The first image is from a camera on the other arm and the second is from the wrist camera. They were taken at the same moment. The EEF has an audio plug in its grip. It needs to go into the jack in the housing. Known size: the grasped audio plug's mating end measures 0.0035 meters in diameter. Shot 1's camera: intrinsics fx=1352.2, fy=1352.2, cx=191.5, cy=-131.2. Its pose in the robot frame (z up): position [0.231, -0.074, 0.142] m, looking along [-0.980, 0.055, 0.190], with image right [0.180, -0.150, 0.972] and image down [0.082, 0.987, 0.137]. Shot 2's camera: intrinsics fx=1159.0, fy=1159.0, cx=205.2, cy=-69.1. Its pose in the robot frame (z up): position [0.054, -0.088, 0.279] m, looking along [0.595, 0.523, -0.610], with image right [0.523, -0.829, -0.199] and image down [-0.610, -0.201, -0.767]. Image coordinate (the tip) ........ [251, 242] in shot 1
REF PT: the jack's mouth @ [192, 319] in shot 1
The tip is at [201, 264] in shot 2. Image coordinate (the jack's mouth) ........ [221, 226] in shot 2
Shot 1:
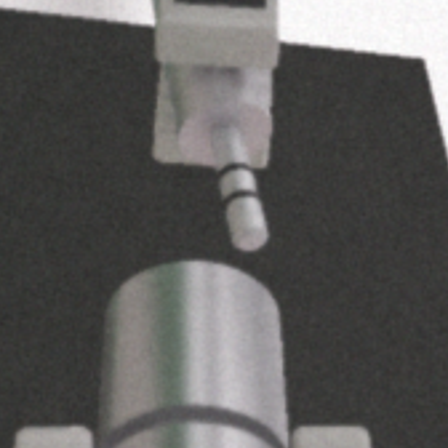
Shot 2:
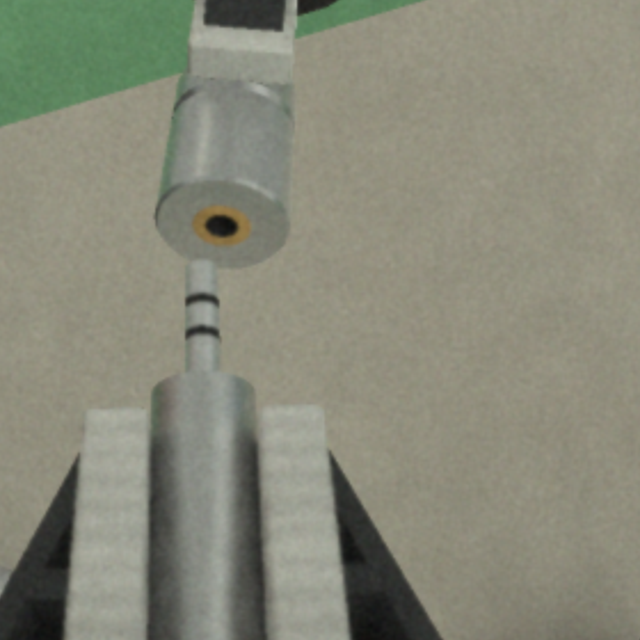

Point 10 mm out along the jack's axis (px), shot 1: [191, 237]
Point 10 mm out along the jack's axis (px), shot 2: [213, 297]
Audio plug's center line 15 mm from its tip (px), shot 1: [223, 127]

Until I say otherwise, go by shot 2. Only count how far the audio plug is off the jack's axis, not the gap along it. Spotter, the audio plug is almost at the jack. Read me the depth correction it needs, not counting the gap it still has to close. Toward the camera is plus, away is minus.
-5.7 mm

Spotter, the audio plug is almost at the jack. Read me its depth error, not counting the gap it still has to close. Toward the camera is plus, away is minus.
+5.7 mm
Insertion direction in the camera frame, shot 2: [0.10, -0.56, 0.82]
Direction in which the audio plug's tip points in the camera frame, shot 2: [-0.02, -0.69, 0.72]

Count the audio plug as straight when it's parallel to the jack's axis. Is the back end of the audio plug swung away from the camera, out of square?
Yes

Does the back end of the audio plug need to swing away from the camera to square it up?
No
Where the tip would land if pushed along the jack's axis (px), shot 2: [210, 189]

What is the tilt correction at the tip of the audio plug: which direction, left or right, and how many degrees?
Right, 7°

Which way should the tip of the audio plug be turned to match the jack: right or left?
Right

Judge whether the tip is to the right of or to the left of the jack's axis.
Left
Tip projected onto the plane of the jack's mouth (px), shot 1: [255, 330]
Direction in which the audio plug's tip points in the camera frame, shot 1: [0.16, 0.60, -0.78]

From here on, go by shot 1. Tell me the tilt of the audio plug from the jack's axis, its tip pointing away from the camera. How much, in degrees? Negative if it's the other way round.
7

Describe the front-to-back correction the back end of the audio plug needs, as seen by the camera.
Leaning away from the camera
